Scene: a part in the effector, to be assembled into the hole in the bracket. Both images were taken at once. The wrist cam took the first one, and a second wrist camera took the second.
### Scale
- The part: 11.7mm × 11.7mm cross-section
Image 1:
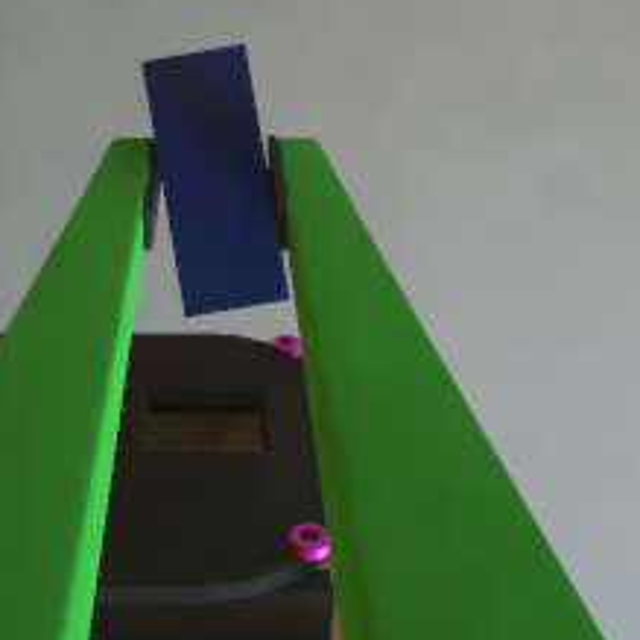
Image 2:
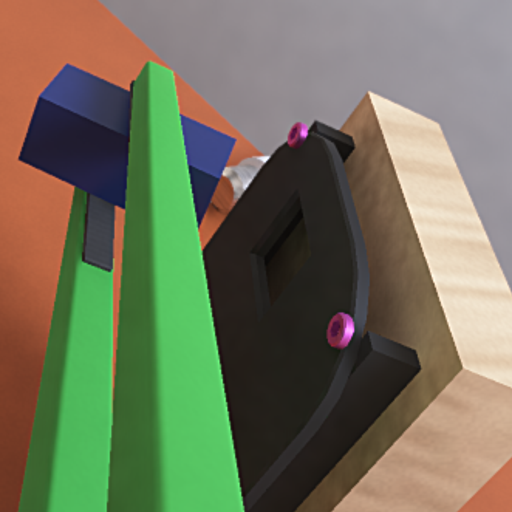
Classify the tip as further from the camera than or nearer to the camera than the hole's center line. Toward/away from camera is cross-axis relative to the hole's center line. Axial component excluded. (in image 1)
Further

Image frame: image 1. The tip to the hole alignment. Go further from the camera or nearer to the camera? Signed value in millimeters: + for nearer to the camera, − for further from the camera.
3

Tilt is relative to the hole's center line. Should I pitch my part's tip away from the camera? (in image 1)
Yes.

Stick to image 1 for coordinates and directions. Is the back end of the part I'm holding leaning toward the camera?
No.

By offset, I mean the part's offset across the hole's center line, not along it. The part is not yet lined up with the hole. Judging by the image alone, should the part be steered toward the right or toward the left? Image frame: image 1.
Toward the left

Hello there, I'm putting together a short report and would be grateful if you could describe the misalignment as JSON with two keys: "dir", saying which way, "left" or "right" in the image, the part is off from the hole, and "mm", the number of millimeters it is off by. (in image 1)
{"dir": "right", "mm": 4}

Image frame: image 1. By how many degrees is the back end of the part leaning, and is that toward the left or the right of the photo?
10°, toward the left.

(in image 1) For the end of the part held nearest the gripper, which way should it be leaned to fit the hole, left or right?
right
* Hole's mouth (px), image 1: (202, 416)
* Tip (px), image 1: (237, 302)
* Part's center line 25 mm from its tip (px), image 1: (200, 87)
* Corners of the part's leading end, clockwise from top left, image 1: (189, 304), (286, 287), (289, 299), (184, 317)
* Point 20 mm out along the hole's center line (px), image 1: (202, 254)
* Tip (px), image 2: (215, 189)
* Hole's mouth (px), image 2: (278, 253)
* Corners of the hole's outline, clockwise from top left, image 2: (295, 193), (308, 254), (260, 316), (251, 252)
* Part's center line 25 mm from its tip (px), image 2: (64, 120)
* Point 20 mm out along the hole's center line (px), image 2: (160, 204)
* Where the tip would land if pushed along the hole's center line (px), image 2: (289, 221)
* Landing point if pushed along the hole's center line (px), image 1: (237, 403)

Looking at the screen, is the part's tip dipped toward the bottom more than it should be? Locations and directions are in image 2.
Yes

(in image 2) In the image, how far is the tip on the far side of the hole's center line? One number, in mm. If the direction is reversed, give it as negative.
0

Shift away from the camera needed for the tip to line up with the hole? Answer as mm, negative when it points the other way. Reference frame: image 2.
0
